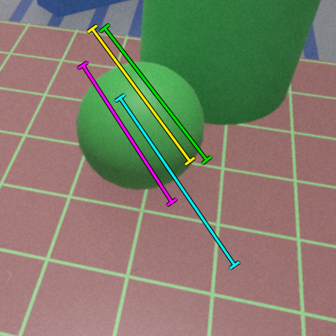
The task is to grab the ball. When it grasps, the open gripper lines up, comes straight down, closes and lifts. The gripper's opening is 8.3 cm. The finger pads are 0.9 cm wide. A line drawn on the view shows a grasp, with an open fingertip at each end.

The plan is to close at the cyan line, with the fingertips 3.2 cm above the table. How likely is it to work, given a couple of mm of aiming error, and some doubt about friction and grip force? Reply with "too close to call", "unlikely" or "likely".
unlikely
